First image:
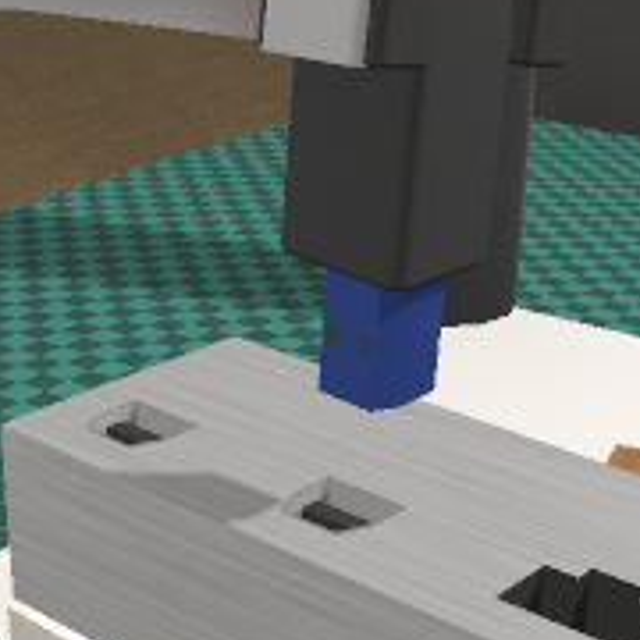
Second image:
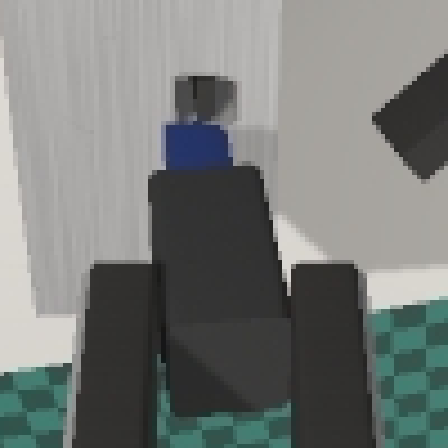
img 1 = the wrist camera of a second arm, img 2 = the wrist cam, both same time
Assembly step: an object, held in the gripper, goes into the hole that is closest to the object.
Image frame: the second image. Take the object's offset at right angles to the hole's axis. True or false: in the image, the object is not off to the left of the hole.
False
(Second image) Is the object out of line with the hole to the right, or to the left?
left
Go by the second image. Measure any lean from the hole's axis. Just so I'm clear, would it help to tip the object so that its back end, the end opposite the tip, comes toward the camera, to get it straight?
No
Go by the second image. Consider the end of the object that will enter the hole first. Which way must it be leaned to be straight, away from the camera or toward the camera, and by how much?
Toward the camera, 3°
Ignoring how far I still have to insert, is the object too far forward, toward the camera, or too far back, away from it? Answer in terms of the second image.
It's too far forward.
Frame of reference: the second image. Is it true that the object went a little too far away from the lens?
No
